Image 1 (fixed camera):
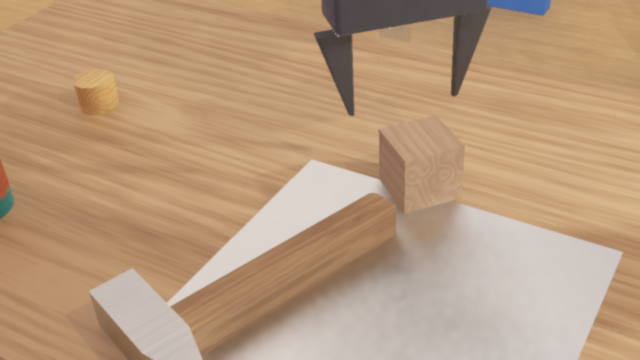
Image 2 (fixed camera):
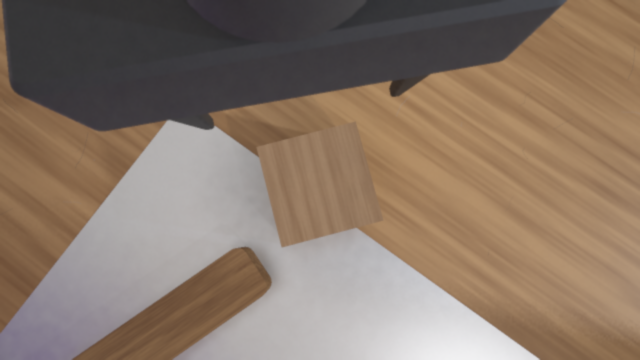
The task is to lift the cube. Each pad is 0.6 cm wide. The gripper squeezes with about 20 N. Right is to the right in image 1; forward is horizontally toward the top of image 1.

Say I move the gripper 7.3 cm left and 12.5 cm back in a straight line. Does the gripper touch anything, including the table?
No
